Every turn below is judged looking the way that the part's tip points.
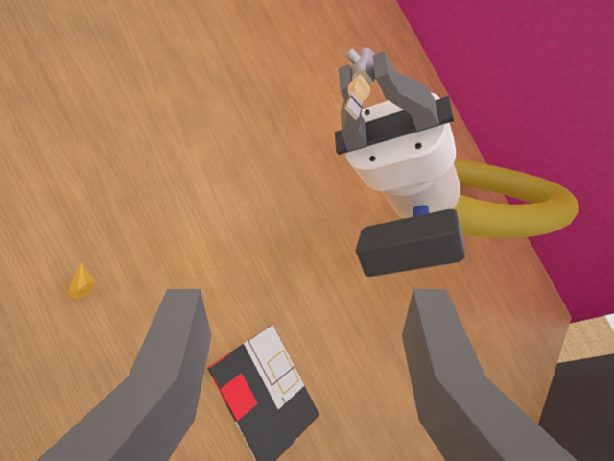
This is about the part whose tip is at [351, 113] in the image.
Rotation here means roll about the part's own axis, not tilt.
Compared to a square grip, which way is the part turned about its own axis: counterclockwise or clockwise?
clockwise
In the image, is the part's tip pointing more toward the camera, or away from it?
toward
